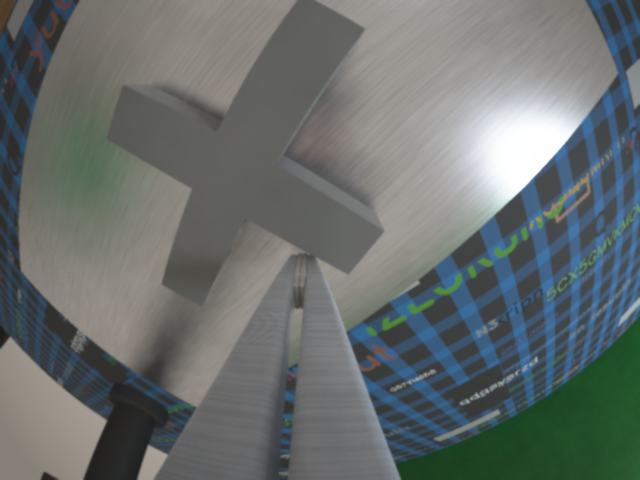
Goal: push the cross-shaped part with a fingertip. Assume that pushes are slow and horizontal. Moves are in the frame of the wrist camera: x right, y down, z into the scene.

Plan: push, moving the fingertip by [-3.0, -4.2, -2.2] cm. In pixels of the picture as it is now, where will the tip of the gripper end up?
[231, 170]

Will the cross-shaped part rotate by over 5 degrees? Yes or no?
No

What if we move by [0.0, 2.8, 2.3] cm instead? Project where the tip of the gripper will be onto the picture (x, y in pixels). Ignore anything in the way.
[306, 306]

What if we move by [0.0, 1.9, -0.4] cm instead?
[303, 302]

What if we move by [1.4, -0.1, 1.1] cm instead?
[331, 260]

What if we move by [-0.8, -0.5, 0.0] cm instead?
[286, 254]
